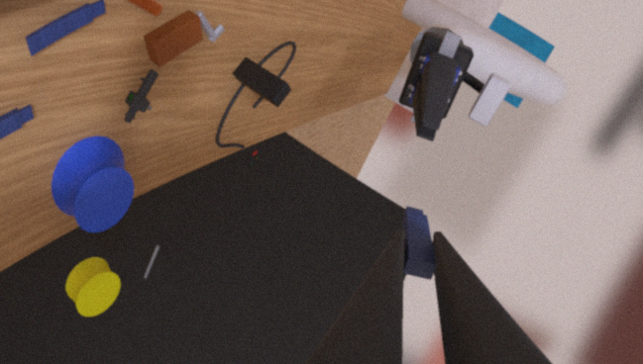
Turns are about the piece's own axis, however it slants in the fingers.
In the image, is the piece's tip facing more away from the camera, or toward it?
away

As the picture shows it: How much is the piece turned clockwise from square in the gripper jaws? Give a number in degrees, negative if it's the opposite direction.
+13.3
